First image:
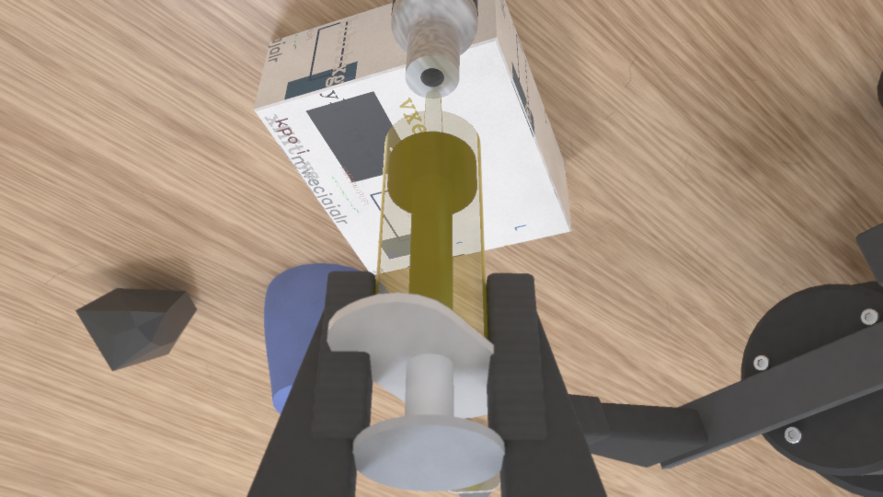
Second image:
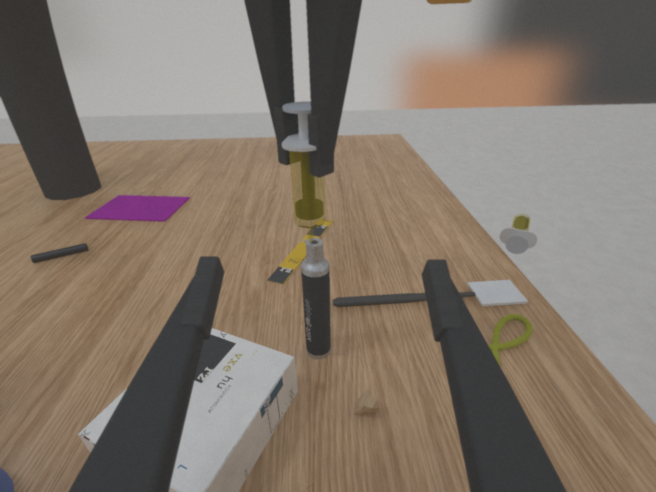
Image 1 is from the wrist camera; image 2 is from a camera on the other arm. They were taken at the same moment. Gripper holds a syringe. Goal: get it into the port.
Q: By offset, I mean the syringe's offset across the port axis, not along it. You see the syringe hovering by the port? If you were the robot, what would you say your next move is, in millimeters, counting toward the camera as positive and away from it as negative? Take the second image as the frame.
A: -2.2 mm
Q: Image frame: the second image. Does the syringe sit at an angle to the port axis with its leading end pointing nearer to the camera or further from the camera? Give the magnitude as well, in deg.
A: further, 1.1 degrees
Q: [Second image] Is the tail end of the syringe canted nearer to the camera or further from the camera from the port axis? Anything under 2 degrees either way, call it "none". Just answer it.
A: none
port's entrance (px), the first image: (432, 77)
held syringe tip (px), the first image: (433, 96)
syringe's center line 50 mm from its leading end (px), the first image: (430, 307)
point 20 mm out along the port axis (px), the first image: (429, 149)
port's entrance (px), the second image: (314, 242)
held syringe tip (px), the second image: (310, 241)
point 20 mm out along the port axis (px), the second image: (313, 211)
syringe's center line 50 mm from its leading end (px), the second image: (307, 158)
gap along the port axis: 1.9 mm
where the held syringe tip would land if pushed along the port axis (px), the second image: (310, 244)
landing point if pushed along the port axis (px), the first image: (433, 89)
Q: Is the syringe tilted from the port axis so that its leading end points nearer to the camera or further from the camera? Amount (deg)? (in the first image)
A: nearer, 0.6 degrees
